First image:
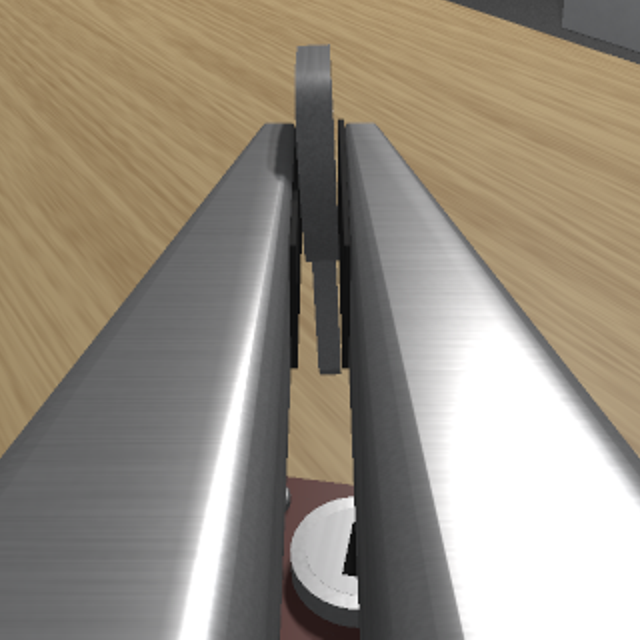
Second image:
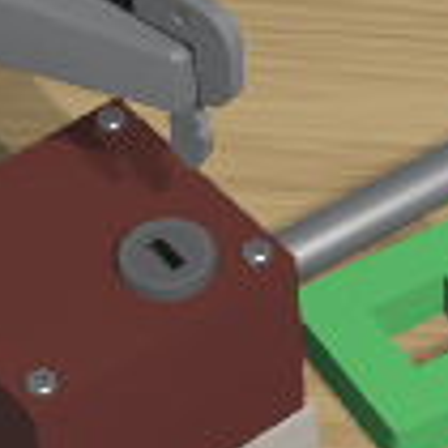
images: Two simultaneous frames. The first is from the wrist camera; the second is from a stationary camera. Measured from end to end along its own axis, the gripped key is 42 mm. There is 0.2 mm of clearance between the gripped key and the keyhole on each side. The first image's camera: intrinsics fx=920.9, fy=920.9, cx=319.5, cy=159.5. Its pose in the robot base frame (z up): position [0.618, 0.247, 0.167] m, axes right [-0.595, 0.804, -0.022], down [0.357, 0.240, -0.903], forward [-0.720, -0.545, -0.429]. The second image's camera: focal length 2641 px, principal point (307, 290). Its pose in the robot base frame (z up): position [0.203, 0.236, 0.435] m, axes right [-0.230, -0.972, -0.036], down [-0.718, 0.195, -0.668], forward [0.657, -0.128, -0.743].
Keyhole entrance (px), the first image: (359, 549)
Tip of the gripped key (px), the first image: (330, 368)
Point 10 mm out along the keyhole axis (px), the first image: (359, 493)
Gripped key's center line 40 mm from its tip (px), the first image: (313, 72)
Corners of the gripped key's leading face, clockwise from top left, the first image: (319, 363), (341, 362), (341, 374), (319, 375)
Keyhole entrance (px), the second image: (166, 253)
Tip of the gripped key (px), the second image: (193, 164)
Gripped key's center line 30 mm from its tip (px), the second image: (188, 42)
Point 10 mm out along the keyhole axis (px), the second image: (162, 217)
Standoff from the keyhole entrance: 25 mm
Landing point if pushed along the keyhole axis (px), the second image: (202, 258)
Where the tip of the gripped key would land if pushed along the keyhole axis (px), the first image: (333, 514)

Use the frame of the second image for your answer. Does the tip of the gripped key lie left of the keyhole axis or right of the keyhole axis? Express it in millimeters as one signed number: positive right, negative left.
+7

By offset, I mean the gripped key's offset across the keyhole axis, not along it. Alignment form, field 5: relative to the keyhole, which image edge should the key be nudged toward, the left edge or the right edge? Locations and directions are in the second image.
Left edge

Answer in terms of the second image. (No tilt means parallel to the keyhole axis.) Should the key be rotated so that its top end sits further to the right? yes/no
no

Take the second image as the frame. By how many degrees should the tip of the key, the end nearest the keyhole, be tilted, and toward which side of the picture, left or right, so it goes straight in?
2° to the right

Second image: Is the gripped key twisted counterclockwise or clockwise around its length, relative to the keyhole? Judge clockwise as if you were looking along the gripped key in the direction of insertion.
Counterclockwise

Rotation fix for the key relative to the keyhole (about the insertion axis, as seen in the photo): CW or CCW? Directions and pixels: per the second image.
CW

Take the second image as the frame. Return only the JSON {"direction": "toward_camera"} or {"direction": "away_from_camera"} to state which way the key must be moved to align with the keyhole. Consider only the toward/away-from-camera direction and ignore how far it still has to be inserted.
{"direction": "away_from_camera"}

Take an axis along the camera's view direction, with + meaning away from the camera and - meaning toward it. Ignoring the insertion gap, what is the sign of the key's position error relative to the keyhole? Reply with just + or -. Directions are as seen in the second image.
-

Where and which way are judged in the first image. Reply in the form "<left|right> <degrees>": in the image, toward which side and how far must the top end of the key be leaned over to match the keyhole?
right 2

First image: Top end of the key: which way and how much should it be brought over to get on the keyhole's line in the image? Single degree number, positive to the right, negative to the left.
2°

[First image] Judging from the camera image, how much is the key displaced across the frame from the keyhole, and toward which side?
3 mm toward the left

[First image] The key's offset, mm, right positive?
-3 mm
